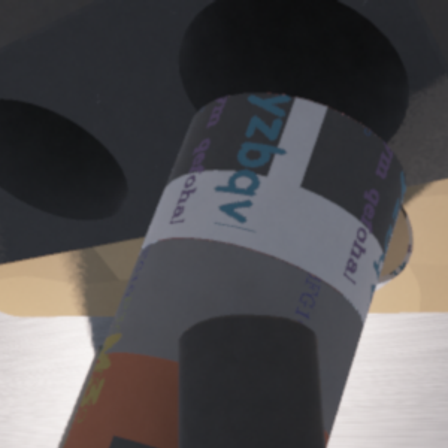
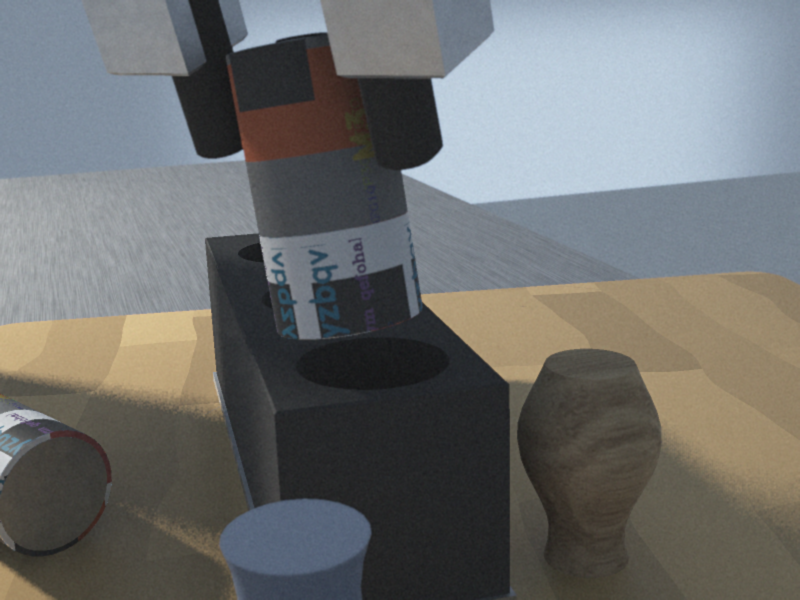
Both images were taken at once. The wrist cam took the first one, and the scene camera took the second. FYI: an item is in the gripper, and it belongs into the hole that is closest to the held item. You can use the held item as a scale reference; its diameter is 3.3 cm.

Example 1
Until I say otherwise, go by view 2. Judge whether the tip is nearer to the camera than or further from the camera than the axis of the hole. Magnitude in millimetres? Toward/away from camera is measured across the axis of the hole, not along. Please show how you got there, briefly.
View 2: tip at x=350, y=320, hole at x=372, y=361
View 1: tip at x=295, y=164, hole at x=289, y=88
Let g be the gap along the axis, d the offset away from view 2's camera, and s the offset to the right in view 2
s ≈ -4.6 mm
In view 2 it looks 9.5 mm out along the axis: 0.94 g + 0.34 d = 9.5
In view 1 it looks 4.5 mm across the axis (right is positive): -0.84 d - 0.55 s = 4.5
Solving: g = 11.0 mm, d = -2.3 mm
Answer: nearer, 2.3 mm

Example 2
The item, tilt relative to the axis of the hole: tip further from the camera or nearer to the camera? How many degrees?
nearer, 5°
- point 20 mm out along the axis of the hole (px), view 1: x=253, y=192
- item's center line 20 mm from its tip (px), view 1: x=253, y=283
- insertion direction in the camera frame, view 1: [0.31, -0.87, 0.39]
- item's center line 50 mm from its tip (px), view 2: x=311, y=94
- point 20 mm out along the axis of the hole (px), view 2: x=369, y=277
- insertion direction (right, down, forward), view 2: [0.03, 0.96, 0.28]
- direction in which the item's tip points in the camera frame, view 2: [0.16, 0.97, 0.20]
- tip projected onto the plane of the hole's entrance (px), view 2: x=352, y=366
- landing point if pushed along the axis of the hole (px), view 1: x=313, y=109
